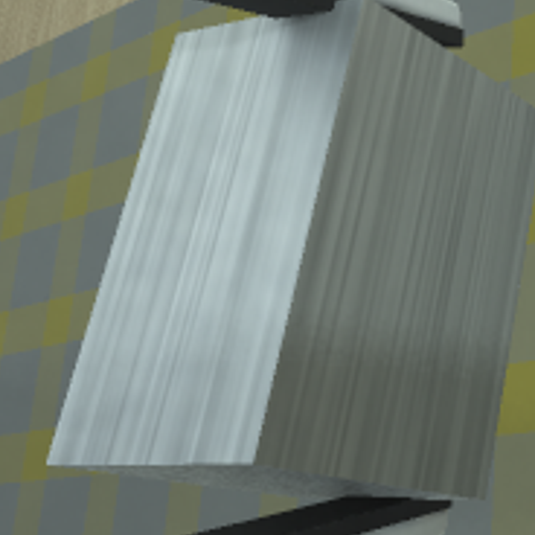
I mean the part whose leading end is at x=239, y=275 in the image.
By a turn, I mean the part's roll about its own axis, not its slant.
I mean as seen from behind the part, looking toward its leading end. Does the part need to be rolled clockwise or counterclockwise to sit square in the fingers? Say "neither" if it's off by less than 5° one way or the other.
counterclockwise
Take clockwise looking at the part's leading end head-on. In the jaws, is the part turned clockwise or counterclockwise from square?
counterclockwise
